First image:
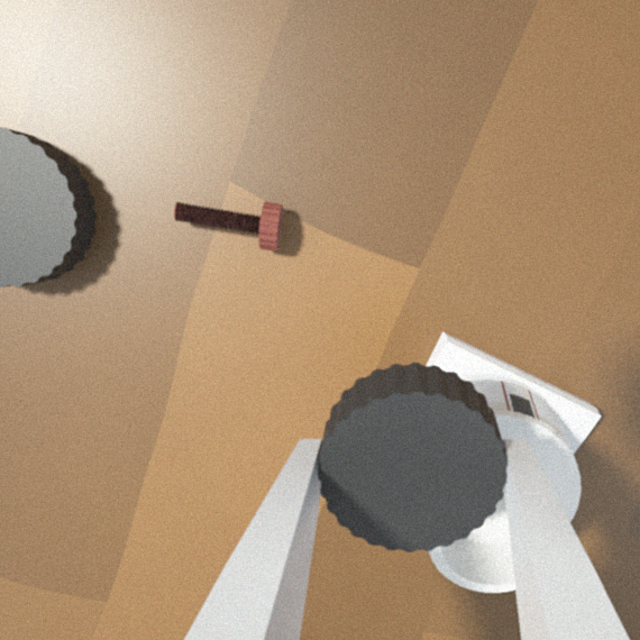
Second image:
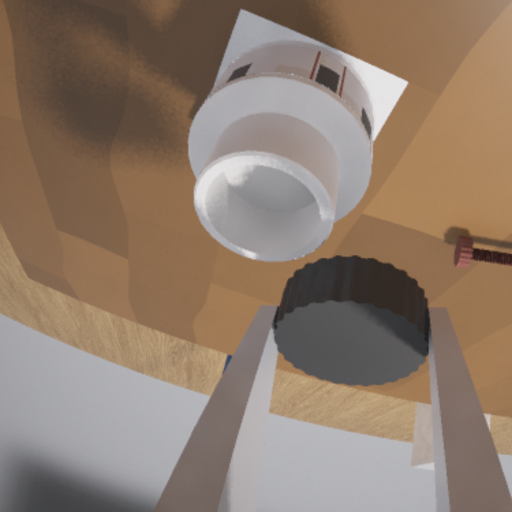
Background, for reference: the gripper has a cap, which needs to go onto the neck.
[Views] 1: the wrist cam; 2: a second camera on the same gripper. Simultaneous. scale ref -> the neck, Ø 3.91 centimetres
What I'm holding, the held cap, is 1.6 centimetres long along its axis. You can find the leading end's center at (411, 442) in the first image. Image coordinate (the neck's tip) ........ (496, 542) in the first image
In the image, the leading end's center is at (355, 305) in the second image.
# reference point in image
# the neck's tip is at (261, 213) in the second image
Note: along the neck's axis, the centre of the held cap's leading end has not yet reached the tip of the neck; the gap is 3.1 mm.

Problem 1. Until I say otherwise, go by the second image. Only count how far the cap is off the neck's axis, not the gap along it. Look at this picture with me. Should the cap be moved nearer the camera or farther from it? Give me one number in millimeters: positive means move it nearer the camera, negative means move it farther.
+28.7 mm
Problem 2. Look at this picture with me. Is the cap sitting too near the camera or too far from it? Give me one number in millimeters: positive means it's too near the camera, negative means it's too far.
-28.7 mm
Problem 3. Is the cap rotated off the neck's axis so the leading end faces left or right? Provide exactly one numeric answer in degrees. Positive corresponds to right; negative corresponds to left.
+2.5
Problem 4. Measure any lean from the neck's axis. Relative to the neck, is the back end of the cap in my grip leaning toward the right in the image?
No
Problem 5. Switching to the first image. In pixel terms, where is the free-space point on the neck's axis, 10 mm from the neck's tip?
(499, 566)
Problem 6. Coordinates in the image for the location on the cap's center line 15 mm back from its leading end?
(413, 475)
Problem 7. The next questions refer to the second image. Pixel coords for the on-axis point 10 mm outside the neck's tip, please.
(254, 239)
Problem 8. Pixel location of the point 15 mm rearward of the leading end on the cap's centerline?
(350, 346)
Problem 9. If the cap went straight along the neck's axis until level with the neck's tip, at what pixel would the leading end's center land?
(355, 297)
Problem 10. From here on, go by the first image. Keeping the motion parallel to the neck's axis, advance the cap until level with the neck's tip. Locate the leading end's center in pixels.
(411, 436)
